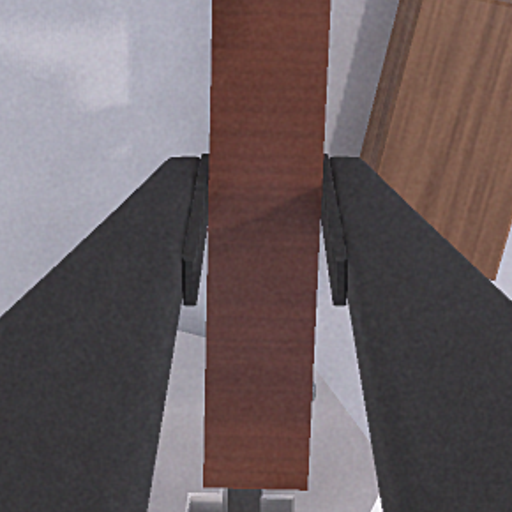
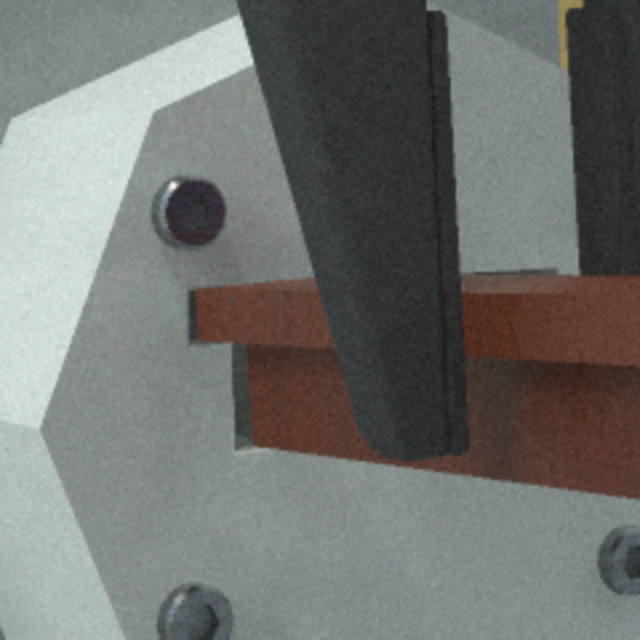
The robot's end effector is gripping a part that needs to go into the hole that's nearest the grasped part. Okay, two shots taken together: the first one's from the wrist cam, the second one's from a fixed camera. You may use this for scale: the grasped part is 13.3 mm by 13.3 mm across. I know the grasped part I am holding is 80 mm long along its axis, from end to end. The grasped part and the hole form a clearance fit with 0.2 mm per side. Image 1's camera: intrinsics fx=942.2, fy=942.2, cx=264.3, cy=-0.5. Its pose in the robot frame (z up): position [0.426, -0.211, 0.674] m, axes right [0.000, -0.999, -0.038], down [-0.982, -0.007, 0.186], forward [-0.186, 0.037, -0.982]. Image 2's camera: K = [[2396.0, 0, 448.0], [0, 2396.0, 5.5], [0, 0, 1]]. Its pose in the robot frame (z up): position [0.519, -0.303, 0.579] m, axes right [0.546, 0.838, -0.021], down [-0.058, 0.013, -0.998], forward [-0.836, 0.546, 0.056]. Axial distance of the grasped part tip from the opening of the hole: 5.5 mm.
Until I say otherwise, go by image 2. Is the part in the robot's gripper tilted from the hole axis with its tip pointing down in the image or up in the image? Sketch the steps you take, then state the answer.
Tip at [273, 362]
30 mm back along its center line: [461, 375]
If it were straight, that would be at [473, 389]
The difference has a component of 12.2 px up in the image
At about 13.93 px/mm, that's 12.2 / 13.93 = 0.9 mm
Its tail end leans asin(0.9 / 30) = 2° that way, so its tip points down in the image
Final answer: down
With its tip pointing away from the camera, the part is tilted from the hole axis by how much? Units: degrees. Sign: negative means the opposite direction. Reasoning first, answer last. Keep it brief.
Tip at [273, 362]
30 mm back along its center line: [461, 375]
If it were straight, that would be at [473, 389]
The difference has a component of 13.1 px closer to the camera
At about 11.44 px/mm, that's 13.1 / 11.44 = 1.1 mm
Its tail end leans asin(1.1 / 30) = 2° that way, so its tip points farther from the camera
Final answer: 2
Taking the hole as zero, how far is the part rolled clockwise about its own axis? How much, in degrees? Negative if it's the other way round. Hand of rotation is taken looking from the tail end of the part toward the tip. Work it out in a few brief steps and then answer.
Across its tip, its midline runs from [268, 281] to [278, 442]
Matched to the hole, that would run from [270, 281] to [276, 443]
So it's rolled about 2° counterclockwise
Final answer: -2
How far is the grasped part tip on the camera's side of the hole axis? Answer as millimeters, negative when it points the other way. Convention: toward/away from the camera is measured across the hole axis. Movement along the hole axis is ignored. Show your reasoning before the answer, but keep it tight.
Image 2: tip at [273, 362], hole at [262, 367]
Image 1: tip at [255, 452], hole at [242, 483]
Let g be the gap along the axis, d the offset away from image 2's camera, and s the offset downward in image 2
s ≈ -0.6 mm
In image 2 it looks 0.9 mm out along the axis: 0.48 g + 0.87 d = 0.9
In image 1 it looks 3.7 mm out along the axis: 0.79 g + 0.15 d + 0.6 s = 3.7
Solving: g = 5.5 mm, d = -2.0 mm
Final answer: 2.0
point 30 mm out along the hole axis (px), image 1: [241, 279]
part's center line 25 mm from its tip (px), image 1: [261, 283]
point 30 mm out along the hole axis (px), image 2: [454, 394]
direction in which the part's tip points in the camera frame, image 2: [-0.52, 0.09, 0.85]
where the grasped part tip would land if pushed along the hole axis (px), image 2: [242, 357]
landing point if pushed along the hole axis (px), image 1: [256, 489]
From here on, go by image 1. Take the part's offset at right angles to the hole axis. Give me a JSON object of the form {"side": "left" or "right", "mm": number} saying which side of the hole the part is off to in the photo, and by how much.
{"side": "right", "mm": 1.8}
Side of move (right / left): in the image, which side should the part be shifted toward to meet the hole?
Left
